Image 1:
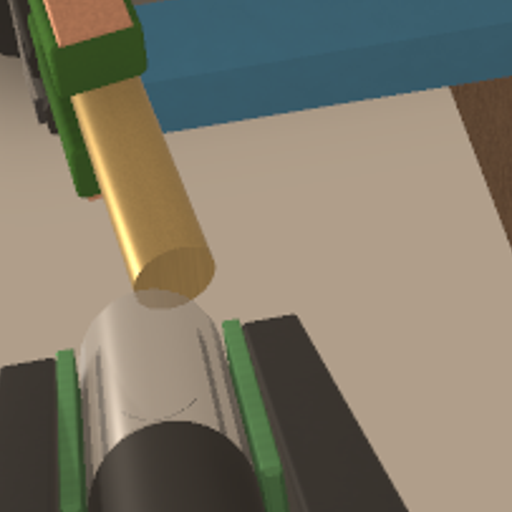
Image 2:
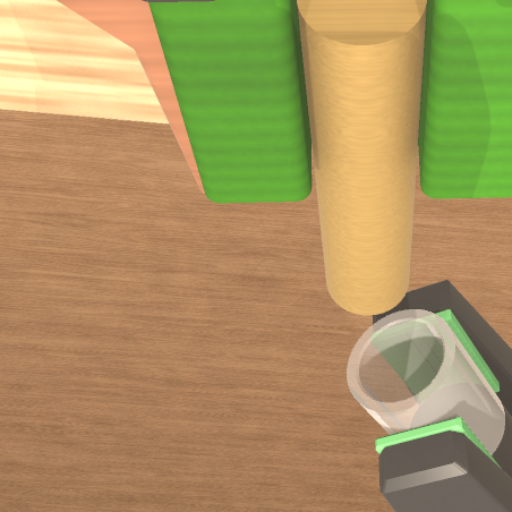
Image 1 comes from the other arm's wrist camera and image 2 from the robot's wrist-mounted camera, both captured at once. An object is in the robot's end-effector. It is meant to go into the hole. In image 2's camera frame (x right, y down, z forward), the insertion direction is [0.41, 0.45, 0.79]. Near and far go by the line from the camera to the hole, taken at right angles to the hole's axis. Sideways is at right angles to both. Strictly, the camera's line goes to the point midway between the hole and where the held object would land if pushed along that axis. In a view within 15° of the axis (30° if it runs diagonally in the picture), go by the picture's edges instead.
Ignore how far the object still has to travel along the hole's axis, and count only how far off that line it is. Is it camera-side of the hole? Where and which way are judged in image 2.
No.

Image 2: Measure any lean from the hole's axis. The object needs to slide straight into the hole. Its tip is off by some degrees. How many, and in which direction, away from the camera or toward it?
20 degrees, away from the camera.

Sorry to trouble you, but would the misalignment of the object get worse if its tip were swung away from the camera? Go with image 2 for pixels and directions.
Yes
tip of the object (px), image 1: [174, 278]
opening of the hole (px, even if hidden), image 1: [151, 361]
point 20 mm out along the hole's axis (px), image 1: [137, 269]
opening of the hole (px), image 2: [399, 359]
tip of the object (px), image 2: [367, 278]
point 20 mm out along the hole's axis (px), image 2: [336, 282]
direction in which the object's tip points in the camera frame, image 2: [-0.02, 0.38, 0.93]
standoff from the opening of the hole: 13.7 mm
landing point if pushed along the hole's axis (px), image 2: [407, 330]
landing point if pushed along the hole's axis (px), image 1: [188, 341]

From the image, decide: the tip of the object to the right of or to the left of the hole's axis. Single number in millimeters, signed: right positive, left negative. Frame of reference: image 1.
+4.7

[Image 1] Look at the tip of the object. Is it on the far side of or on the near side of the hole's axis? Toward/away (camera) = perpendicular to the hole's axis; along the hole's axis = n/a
near side
